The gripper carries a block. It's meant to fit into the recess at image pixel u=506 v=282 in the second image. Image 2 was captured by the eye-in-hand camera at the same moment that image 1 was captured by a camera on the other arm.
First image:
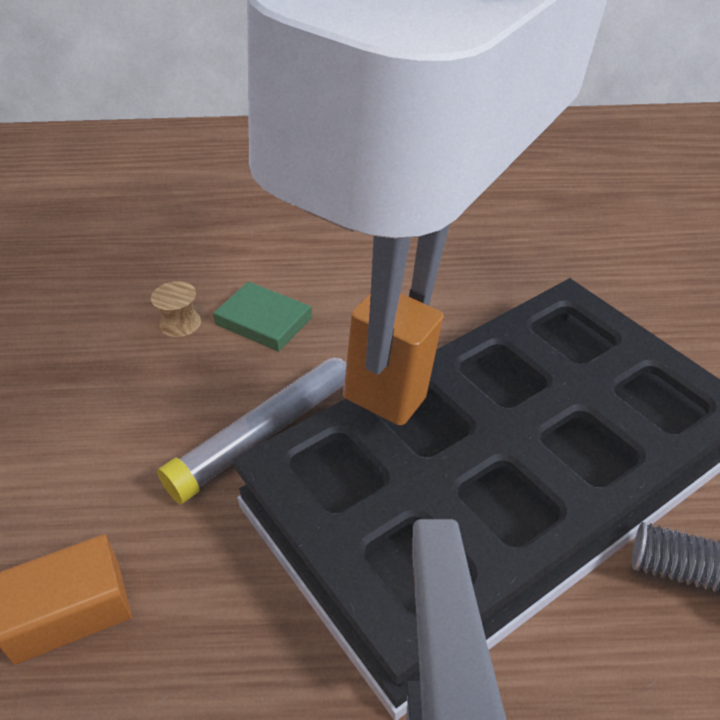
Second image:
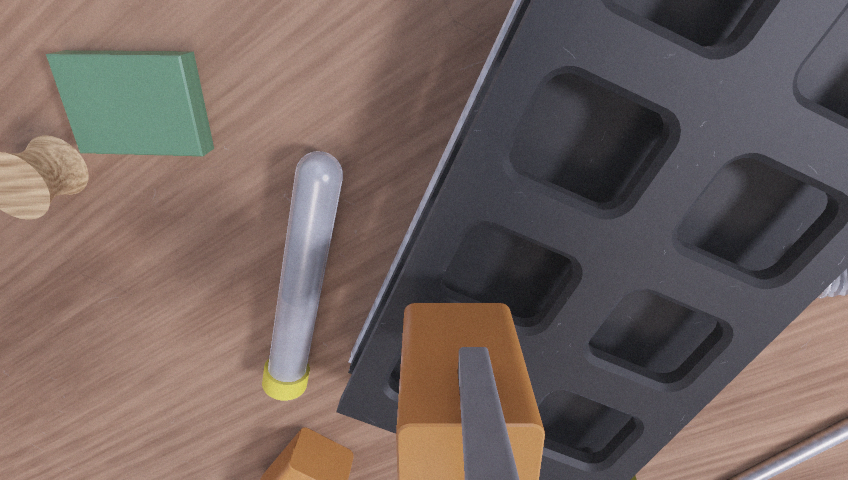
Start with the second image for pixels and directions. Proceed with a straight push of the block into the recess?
No. Swing the block's tail end 5.1 degrees to the left and 3.5 degrees further from the camera, pivoting on its tip. Roll it 23.0 degrees clockwise, as seen from its tail end. Move the block 15.0 mm to the right and 8.4 mm nearer to the camera. Then push it straight in.
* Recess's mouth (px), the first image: (424, 417)
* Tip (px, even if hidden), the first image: (384, 395)
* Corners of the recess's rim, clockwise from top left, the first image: (373, 407), (424, 379), (476, 427), (424, 459)
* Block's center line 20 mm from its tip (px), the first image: (390, 360)
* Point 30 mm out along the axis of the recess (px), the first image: (427, 368)
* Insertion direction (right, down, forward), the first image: [0.02, 0.71, 0.70]
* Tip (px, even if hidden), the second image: (456, 336)
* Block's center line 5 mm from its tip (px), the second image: (457, 347)
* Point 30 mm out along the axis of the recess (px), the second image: (513, 348)
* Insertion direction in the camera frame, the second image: [0.08, -0.48, 0.87]
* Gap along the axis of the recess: 15.0 mm
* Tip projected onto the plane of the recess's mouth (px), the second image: (457, 305)
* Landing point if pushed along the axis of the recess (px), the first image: (384, 418)

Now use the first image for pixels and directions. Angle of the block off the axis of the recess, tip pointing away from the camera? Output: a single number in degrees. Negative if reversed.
-1.1
